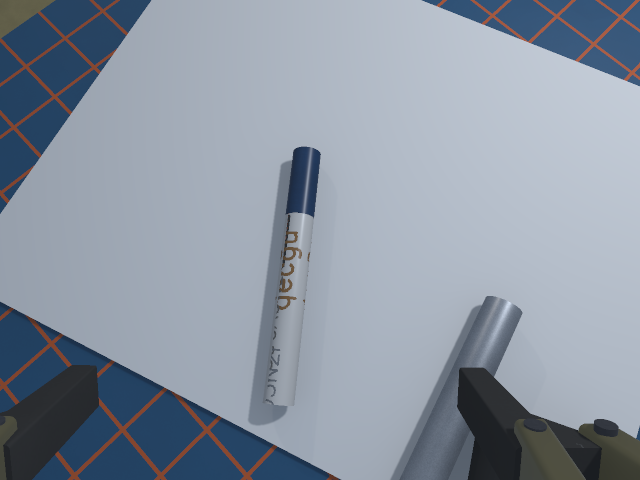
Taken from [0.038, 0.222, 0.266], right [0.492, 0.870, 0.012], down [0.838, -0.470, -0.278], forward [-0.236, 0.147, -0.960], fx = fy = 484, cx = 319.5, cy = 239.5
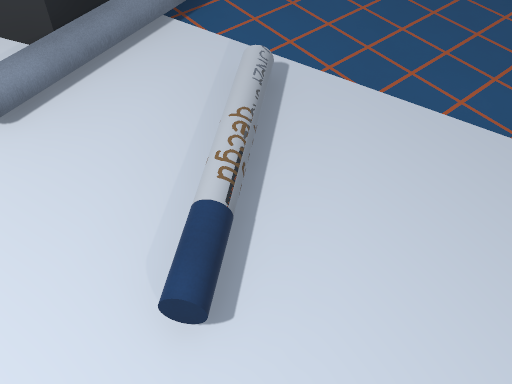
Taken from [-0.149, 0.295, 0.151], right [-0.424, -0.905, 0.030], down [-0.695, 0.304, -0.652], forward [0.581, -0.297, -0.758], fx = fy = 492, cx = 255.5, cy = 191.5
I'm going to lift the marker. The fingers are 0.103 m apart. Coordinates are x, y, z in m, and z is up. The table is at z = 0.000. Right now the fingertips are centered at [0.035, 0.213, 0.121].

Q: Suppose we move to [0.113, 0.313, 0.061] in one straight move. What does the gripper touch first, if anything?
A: Nothing

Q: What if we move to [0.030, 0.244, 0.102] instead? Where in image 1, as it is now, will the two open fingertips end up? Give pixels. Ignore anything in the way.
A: [205, 323] and [512, 326]

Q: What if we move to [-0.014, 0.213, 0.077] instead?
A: [98, 273] and [358, 275]

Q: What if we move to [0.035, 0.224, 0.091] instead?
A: [166, 367] and [461, 369]
